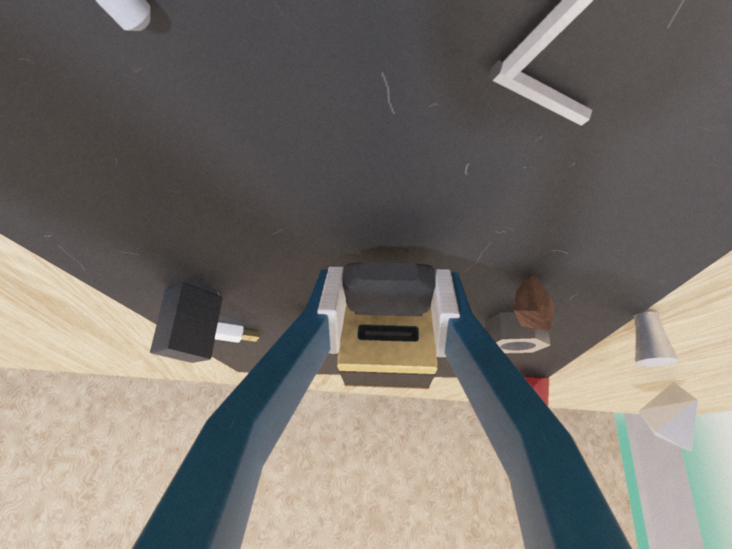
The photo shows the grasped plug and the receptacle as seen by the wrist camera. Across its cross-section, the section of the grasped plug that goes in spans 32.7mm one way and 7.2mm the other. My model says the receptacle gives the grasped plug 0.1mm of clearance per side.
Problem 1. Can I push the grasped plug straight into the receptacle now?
Yes. It's lined up and straight, so guide it straight in.
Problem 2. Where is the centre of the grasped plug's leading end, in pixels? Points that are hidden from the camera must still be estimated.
x=388, y=308
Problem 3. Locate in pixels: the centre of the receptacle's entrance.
x=388, y=333
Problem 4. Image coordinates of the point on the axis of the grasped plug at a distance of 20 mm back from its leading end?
x=388, y=293
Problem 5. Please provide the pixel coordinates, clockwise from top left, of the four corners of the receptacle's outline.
x=359, y=325, x=417, y=327, x=417, y=340, x=358, y=338
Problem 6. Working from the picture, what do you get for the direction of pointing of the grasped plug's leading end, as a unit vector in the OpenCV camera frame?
[0.05, 0.41, 0.91]
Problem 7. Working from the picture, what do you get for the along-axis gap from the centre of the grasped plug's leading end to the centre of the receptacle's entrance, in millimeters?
41
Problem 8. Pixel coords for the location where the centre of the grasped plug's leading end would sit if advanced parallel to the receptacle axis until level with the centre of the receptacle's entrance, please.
x=388, y=333
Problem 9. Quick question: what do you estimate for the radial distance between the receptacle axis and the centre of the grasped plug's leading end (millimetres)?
0
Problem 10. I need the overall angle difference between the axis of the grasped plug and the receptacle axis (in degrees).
0
